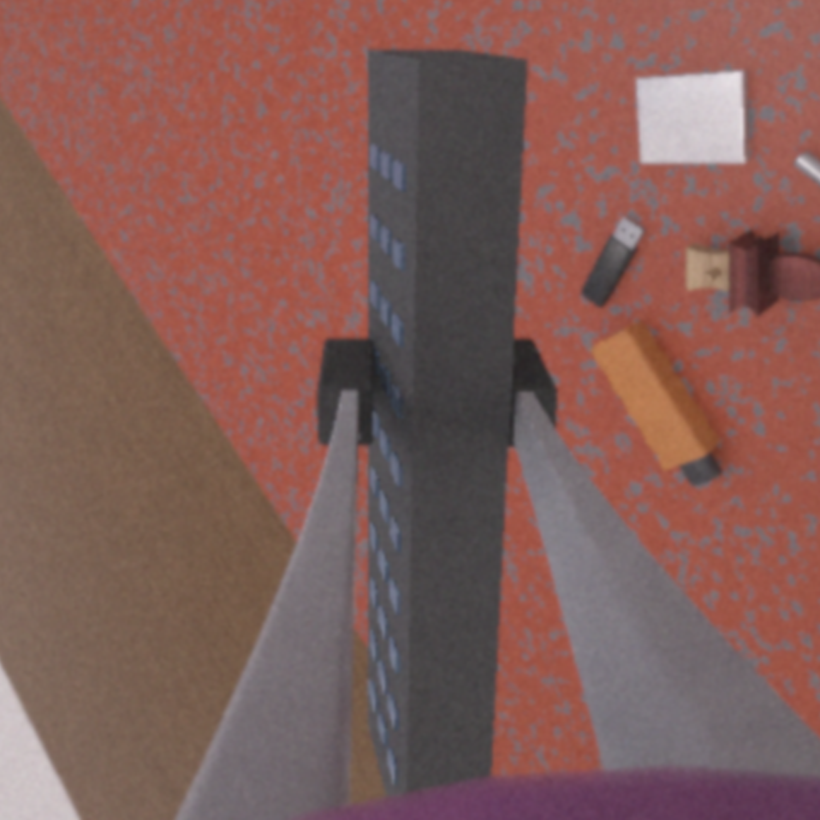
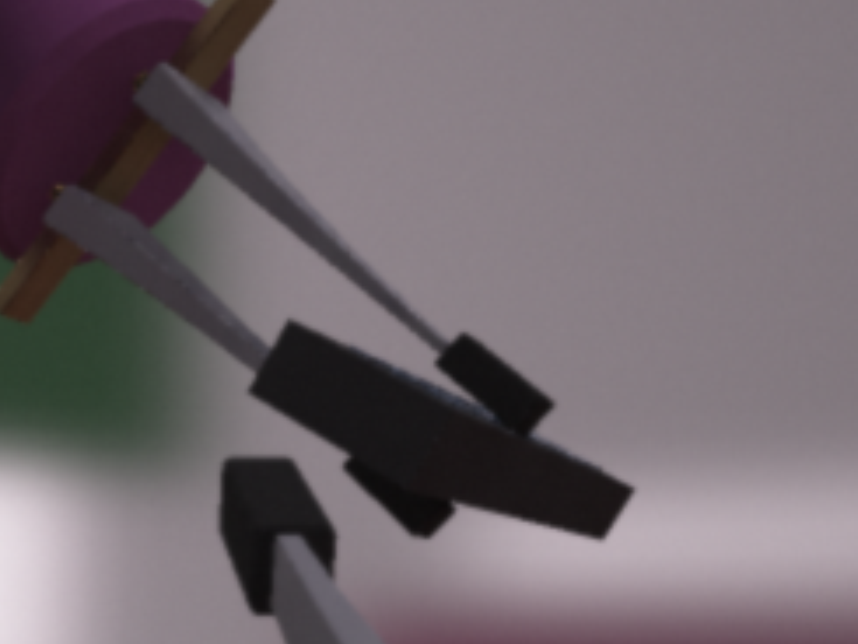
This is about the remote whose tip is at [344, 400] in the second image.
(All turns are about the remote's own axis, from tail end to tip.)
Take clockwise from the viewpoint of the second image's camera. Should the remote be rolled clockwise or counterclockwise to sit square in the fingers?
clockwise
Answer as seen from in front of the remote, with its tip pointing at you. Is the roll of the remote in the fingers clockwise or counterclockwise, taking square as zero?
counterclockwise
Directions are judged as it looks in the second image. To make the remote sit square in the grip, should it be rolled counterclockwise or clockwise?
clockwise
